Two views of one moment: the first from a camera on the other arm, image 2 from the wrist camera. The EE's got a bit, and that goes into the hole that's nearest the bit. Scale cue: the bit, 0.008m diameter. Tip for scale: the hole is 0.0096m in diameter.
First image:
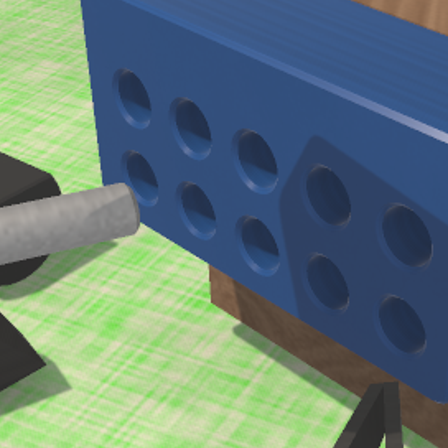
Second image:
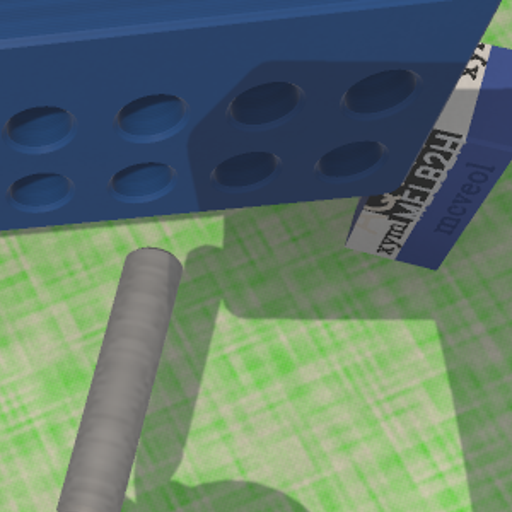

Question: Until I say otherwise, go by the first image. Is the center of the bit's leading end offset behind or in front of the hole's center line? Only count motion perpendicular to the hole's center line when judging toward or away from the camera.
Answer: Behind
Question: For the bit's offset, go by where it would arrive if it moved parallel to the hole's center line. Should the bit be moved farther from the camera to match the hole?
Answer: No
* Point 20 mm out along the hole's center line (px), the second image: (167, 242)
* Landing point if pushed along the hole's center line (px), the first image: (245, 156)
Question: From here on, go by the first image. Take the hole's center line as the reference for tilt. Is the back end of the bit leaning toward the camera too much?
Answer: No
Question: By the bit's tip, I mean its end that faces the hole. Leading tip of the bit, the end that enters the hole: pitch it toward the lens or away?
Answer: Away
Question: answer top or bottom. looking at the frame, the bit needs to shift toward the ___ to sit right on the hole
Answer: bottom
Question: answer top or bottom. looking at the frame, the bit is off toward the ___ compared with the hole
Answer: top
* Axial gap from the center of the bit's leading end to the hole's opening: 22.7 mm
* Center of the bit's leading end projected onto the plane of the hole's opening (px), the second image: (138, 119)
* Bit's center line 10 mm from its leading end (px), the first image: (68, 221)
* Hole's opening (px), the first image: (253, 161)
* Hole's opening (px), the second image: (151, 119)
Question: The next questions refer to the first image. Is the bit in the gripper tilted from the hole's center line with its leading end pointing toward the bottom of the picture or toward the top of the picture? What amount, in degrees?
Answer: 12 degrees down
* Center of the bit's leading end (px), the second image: (155, 260)
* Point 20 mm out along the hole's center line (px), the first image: (155, 207)
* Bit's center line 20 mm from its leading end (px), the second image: (120, 389)
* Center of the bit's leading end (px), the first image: (133, 207)
